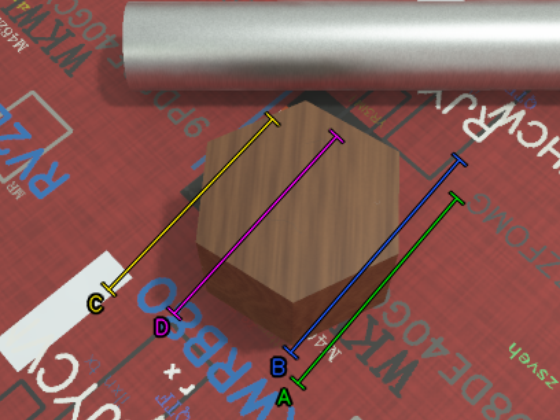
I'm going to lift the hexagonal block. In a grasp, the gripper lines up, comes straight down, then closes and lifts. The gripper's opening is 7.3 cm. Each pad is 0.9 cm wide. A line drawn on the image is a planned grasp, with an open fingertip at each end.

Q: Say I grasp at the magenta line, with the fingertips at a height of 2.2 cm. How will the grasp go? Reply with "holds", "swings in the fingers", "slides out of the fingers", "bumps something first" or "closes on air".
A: holds
